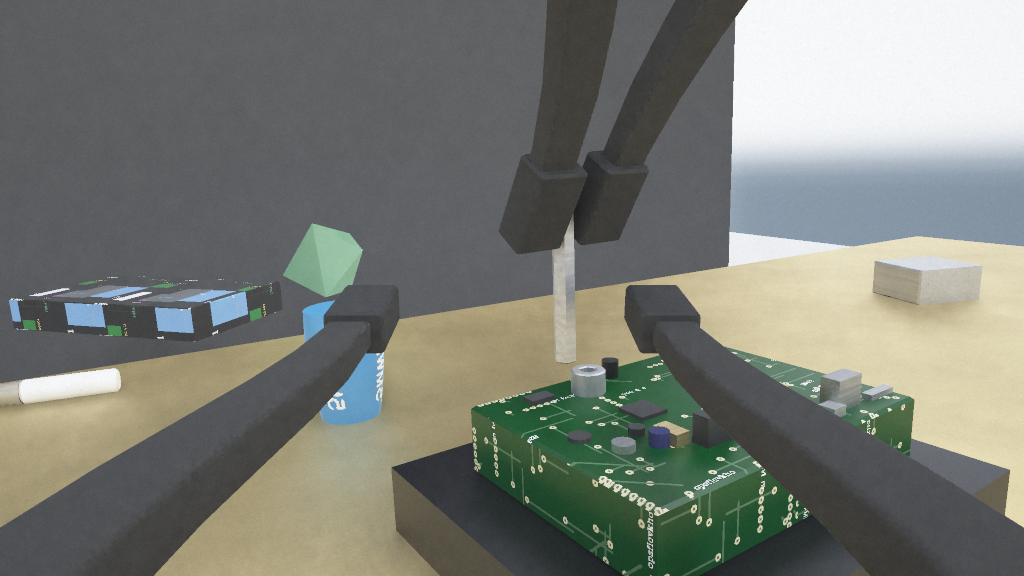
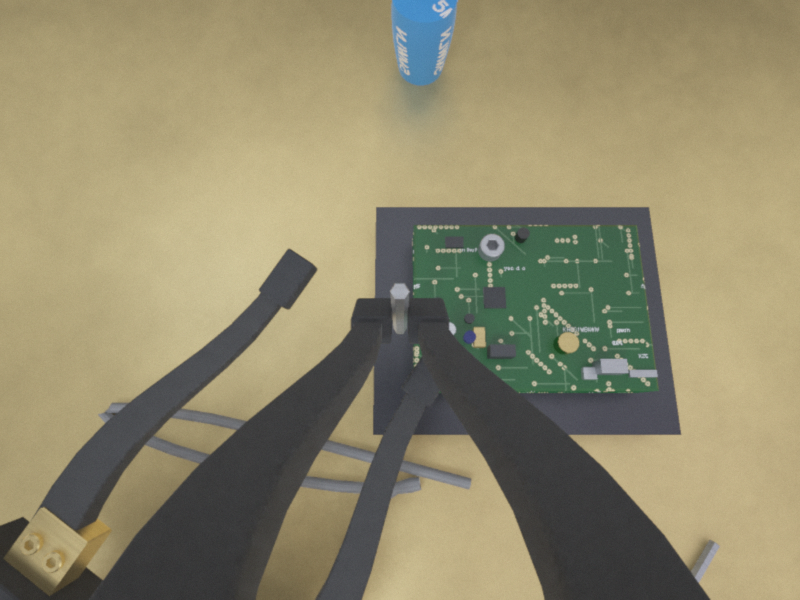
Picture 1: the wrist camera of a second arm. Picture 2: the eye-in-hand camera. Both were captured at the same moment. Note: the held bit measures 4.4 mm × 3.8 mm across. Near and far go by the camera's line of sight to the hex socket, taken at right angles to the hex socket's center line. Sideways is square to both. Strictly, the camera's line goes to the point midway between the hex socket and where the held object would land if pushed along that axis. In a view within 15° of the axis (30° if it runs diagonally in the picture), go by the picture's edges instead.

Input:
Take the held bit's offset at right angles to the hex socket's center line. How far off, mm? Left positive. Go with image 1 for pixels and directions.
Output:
5.0 mm
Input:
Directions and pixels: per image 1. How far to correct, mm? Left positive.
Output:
-5.0 mm
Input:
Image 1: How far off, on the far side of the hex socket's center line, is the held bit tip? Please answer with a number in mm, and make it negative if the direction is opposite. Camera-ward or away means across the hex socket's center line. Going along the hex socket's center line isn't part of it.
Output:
-50.8
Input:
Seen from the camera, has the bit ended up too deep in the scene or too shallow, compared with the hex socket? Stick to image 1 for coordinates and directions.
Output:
Too shallow
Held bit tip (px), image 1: (565, 360)
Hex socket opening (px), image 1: (588, 369)
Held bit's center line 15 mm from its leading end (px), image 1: (563, 284)
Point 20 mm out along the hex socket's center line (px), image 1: (587, 296)
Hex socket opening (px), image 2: (492, 244)
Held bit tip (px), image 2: (400, 328)
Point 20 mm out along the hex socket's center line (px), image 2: (504, 224)
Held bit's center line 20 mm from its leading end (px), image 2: (400, 315)
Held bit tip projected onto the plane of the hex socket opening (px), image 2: (400, 337)
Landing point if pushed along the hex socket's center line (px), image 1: (567, 451)
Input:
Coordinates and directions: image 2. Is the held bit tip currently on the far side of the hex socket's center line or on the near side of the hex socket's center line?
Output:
Near side
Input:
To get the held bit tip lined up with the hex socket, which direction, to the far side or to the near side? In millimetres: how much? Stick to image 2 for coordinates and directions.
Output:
Far side, 46.9 mm
